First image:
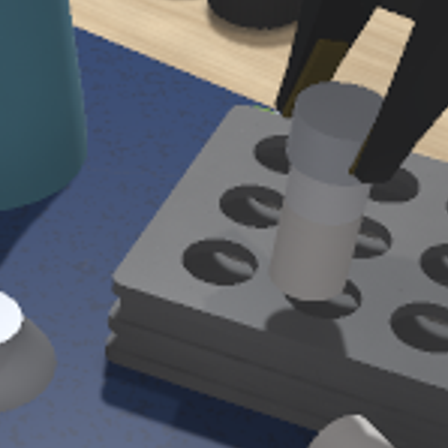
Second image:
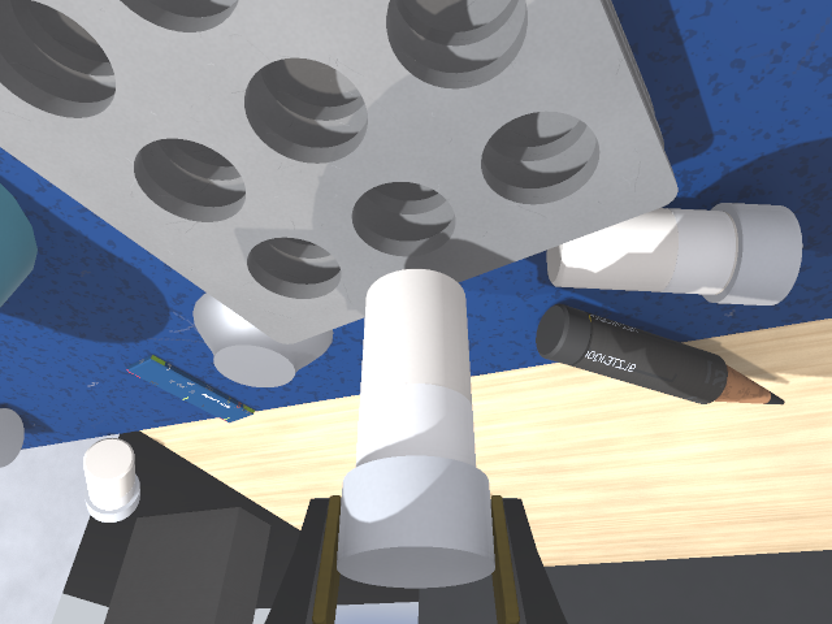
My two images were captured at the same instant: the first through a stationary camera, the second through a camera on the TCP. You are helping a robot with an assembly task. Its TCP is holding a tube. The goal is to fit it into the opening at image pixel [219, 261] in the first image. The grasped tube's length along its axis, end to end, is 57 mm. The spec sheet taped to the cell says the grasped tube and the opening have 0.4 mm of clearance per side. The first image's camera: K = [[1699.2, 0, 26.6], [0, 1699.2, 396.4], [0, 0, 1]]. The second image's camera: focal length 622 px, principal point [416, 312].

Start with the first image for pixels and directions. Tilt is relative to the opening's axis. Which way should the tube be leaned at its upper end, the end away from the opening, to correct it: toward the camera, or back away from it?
Back away from it
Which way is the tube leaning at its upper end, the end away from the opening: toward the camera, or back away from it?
Toward the camera
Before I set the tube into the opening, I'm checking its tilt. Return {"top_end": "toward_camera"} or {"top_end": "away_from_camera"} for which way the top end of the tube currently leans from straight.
{"top_end": "toward_camera"}
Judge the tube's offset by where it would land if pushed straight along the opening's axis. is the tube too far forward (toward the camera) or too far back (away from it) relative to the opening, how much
too far forward, 17.1 mm
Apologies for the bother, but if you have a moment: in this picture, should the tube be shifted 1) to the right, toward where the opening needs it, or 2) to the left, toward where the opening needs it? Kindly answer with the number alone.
2
